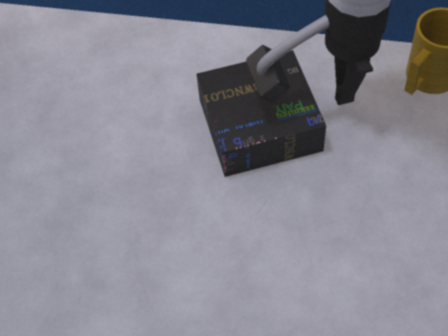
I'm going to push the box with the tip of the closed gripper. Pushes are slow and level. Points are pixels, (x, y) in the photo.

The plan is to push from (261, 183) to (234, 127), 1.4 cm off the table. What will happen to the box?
It slides, and turns clockwise by about 25° (seen from above).
